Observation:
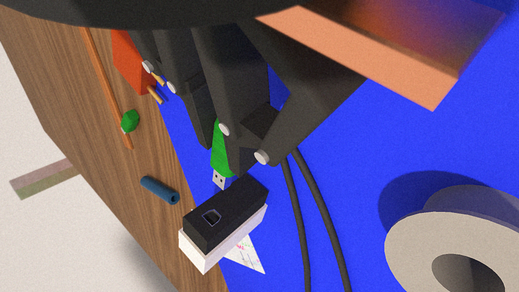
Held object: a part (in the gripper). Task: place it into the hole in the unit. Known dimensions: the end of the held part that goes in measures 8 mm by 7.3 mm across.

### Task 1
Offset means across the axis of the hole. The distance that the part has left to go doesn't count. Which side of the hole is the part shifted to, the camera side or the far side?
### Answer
The far side, 1.8 mm.

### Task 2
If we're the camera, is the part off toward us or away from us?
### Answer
away from us

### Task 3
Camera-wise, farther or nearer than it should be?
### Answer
Farther

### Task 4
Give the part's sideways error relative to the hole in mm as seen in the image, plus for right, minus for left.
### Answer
+3.0 mm
